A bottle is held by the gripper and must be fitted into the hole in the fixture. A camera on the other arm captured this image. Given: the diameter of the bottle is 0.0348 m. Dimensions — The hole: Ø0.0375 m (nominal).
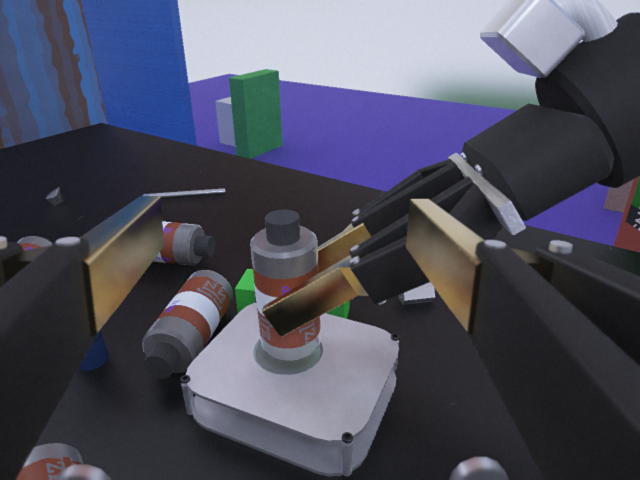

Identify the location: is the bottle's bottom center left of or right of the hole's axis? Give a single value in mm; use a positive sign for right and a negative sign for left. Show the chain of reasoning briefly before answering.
Bottom at [291, 342], hole at [288, 349]
Gap along the axis ≈ 2.5 mm
Pushed straight in, it lands at [291, 345]
Its miss has a component of 3.3 px right
Scale that way ≈ 1.72 px/mm
Offset = 3.3 / 1.72 = 1.9 mm
Answer: 1.9

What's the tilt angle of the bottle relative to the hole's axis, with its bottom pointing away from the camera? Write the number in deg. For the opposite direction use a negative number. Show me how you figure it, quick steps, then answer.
If it were straight, the bottle would be seen about 50° from end-on
It's seen about 49° from end-on
Its tail end leans 50 - 49 = 1° toward the camera, so its bottom points away from the camera
Answer: 1

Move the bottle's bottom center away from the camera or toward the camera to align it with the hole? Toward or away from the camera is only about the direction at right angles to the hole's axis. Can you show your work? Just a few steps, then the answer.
Bottom at [291, 342], hole at [288, 349]
Gap along the axis ≈ 2.5 mm
Pushed straight in, it lands at [291, 345]
Its miss has a component of 4.4 px away from the camera
Scale that way ≈ 1.15 px/mm
Offset = 4.4 / 1.15 = 3.8 mm
Answer: toward

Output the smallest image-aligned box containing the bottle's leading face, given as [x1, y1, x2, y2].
[264, 325, 317, 360]

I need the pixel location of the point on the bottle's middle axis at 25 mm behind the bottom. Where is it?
[288, 307]

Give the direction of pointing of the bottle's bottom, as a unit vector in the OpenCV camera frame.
[0.03, 0.88, 0.48]

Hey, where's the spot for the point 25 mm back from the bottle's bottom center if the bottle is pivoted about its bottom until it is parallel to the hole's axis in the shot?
[289, 307]
